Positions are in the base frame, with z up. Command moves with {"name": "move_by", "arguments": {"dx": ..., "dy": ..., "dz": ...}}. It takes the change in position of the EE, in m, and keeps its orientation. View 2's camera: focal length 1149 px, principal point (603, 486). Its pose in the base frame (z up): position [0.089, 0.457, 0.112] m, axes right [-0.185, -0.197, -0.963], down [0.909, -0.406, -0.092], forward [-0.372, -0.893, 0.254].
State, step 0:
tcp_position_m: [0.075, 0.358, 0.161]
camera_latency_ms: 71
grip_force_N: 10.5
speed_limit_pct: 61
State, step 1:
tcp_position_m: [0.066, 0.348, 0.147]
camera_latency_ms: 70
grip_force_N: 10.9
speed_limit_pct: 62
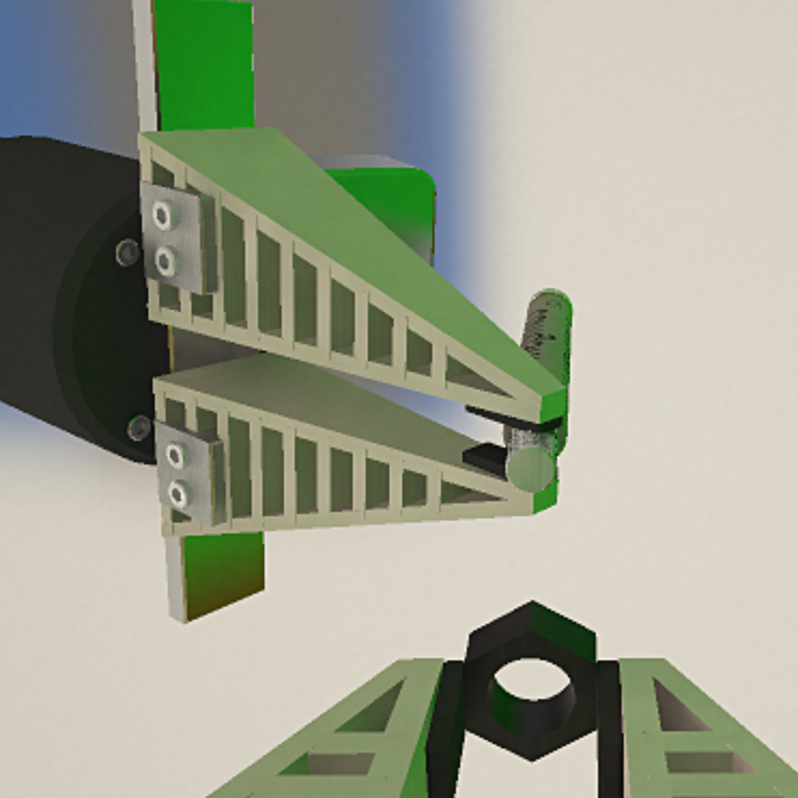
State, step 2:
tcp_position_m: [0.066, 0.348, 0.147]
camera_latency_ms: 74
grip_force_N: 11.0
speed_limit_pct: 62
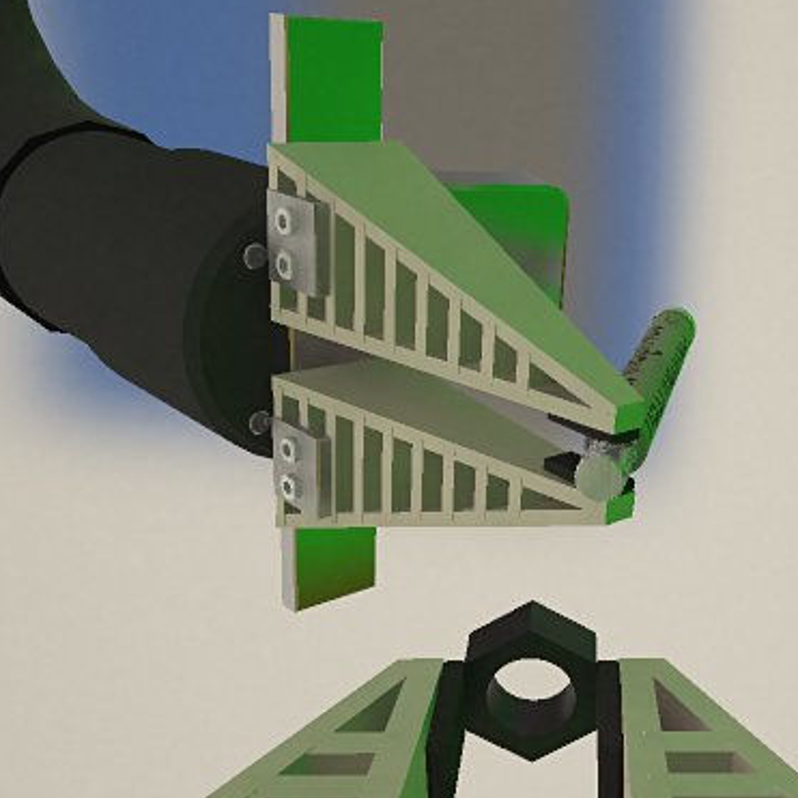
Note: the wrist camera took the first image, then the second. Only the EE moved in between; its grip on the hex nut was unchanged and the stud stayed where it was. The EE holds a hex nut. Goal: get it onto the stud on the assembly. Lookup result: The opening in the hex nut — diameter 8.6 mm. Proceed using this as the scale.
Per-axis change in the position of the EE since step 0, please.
[-0.009, -0.010, -0.014]
